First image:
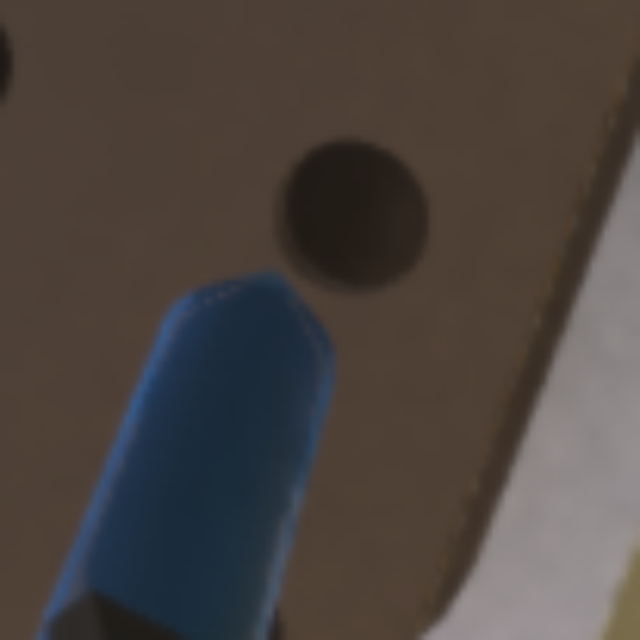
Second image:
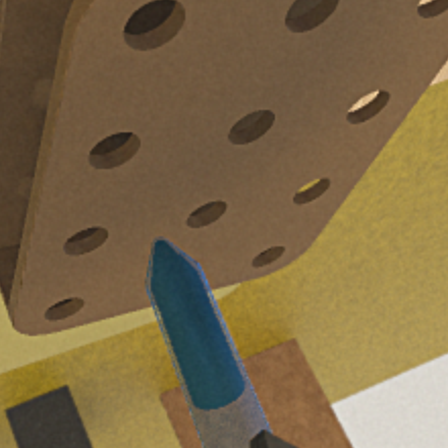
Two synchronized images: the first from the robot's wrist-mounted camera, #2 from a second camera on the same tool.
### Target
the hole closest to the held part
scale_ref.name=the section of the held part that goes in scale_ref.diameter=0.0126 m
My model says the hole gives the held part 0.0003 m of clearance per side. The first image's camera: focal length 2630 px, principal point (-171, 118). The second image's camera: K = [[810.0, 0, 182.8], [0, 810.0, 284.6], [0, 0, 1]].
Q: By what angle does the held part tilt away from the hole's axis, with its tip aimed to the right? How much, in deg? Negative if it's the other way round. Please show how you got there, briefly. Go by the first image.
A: Tip at (269, 289)
30 mm back along its center line: (200, 497)
If it were straight, that would be at (149, 377)
The difference has a component of 48.3 px to the right
At about 15.24 px/mm, that's 48.3 / 15.24 = 3.2 mm
Its tail end leans asin(3.2 / 30) = 6° that way, so its tip points to the left
=> -6
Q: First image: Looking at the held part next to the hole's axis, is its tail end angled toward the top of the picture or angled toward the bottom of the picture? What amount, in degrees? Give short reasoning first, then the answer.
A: Tip at (269, 289)
30 mm back along its center line: (200, 497)
If it were straight, that would be at (149, 377)
The difference has a component of 118.6 px toward the bottom of the picture
At about 15.26 px/mm, that's 118.6 / 15.26 = 7.8 mm
Its tail end leans asin(7.8 / 30) = 15° that way, so its tip points toward the top of the picture
=> down, 15°
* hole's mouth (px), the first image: (349, 218)
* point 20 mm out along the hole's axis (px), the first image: (290, 261)
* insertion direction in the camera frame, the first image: [0.41, -0.13, 0.91]
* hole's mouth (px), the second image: (114, 151)
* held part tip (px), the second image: (159, 241)
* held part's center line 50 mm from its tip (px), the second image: (234, 433)
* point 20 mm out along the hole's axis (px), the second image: (148, 219)
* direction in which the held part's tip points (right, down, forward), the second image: [-0.29, -0.73, 0.62]
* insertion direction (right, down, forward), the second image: [-0.41, -0.83, 0.38]
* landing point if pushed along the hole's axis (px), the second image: (114, 149)
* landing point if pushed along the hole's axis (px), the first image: (350, 230)
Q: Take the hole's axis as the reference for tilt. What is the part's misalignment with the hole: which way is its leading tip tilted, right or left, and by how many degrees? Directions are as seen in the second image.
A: Right, 3 degrees
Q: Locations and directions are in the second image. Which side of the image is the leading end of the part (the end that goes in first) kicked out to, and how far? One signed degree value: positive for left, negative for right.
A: -3°
